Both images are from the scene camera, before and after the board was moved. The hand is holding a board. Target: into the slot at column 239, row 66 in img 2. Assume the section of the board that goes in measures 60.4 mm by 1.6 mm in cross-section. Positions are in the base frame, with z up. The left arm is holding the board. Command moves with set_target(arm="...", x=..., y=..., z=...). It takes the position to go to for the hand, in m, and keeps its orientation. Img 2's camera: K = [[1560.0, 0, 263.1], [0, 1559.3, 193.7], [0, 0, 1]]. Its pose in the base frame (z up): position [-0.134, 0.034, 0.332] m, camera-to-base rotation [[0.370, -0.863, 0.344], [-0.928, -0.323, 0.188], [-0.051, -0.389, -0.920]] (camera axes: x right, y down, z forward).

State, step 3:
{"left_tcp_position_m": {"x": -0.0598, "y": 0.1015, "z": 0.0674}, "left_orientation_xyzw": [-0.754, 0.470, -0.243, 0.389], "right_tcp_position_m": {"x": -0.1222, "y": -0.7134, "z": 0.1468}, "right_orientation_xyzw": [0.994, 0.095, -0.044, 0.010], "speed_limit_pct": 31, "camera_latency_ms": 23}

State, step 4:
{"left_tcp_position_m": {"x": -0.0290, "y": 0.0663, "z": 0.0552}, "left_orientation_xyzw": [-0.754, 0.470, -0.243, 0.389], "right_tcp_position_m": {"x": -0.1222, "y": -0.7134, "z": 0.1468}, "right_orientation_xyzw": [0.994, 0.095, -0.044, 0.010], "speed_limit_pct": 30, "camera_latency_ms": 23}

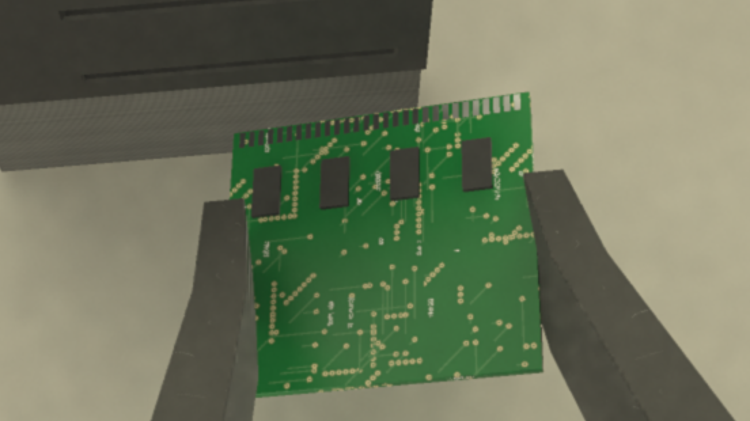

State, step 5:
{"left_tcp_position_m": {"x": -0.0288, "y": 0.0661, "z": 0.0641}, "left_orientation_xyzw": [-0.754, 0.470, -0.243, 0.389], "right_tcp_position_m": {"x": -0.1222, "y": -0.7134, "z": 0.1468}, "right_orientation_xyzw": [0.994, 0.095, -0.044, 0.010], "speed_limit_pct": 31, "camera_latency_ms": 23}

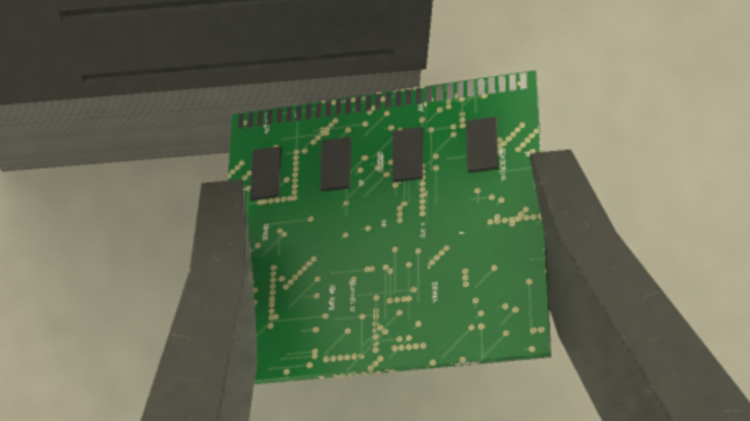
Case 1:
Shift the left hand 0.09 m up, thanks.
set_target(arm="left", x=-0.0288, y=0.0661, z=0.1541)
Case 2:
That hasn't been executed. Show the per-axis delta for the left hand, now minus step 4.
{"x": 0.0002, "y": -0.0002, "z": 0.0089}
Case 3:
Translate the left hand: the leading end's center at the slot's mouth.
set_target(arm="left", x=-0.0319, y=0.0945, z=0.0626)
